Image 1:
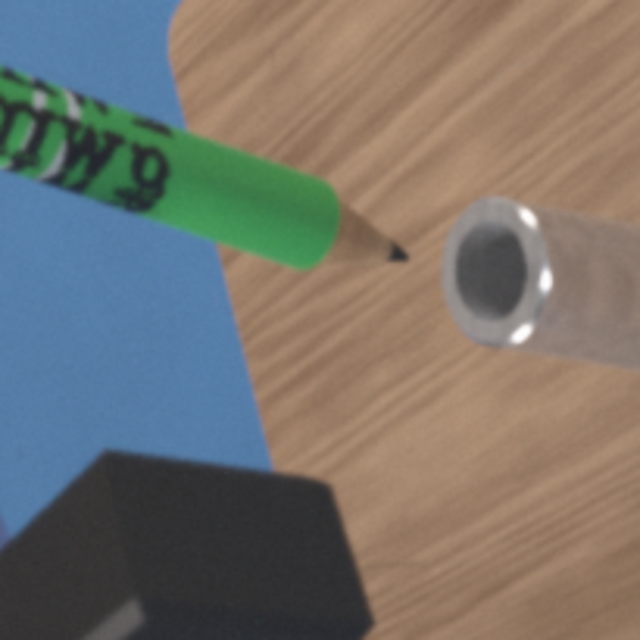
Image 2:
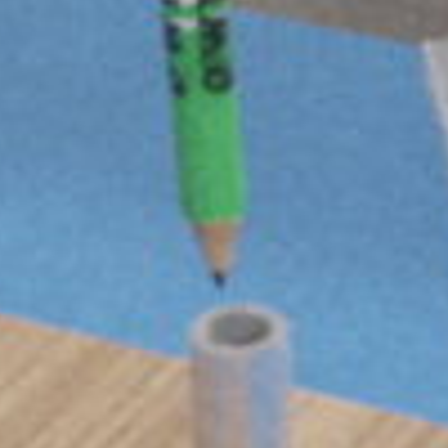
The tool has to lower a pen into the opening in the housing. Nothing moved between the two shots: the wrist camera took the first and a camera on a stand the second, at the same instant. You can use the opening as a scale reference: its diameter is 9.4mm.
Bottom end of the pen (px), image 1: (406, 257)
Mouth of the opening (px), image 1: (490, 270)
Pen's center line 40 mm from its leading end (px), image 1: (43, 131)
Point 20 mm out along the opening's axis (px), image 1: (311, 238)
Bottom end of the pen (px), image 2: (220, 287)
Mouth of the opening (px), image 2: (238, 329)
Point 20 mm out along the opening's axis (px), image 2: (235, 199)
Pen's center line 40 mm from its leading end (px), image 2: (194, 9)
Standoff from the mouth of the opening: 7.3 mm
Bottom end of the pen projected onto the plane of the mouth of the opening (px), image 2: (221, 334)
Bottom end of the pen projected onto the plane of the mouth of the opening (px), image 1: (469, 268)
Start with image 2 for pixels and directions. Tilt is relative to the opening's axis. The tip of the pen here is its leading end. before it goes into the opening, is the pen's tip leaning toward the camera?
yes
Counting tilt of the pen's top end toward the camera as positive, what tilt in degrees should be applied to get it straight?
7°
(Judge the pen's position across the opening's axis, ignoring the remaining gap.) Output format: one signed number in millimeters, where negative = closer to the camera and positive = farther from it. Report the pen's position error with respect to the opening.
-1.3
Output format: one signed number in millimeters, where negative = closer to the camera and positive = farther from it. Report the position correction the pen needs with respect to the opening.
1.3
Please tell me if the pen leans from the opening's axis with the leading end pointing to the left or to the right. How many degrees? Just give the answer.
Right, 4°
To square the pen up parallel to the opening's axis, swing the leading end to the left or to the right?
Left
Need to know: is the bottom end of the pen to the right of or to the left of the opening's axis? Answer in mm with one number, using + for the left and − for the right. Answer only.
2.3
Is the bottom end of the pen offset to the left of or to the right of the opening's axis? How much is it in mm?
Left, 2.3 mm
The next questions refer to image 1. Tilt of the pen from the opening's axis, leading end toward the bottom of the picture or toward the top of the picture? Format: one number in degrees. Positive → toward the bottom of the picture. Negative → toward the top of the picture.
8
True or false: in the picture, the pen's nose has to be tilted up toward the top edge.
True
